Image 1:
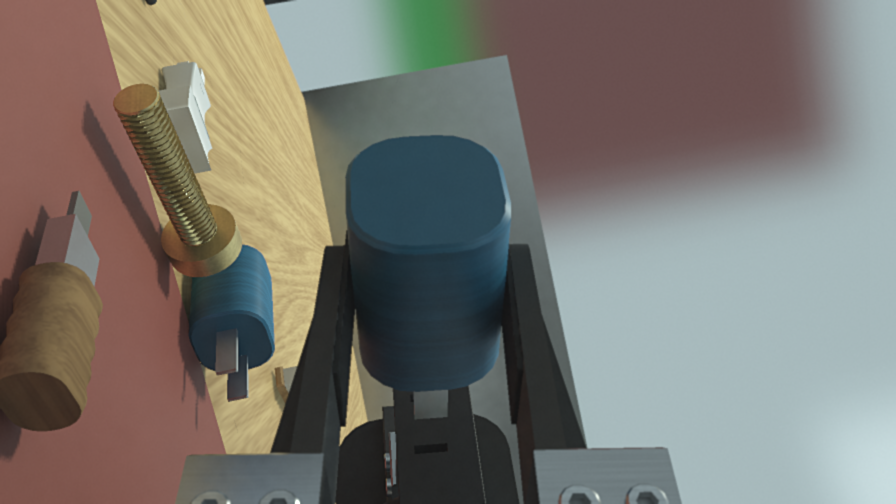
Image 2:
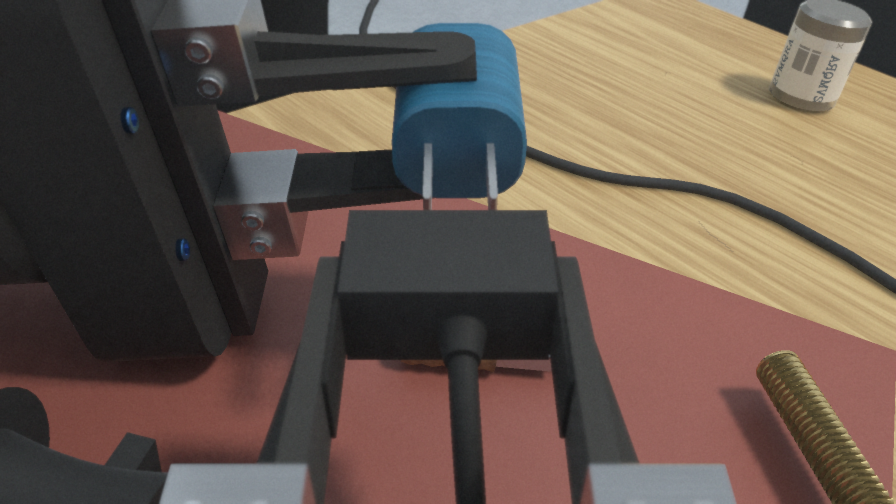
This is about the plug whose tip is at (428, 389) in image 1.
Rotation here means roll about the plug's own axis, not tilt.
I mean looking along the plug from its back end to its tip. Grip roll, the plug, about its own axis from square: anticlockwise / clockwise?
Anticlockwise

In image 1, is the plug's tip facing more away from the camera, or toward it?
Away

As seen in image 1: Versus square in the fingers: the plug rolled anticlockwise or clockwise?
Anticlockwise

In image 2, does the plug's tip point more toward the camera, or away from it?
Toward

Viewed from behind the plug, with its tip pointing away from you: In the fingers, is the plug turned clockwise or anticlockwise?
Anticlockwise
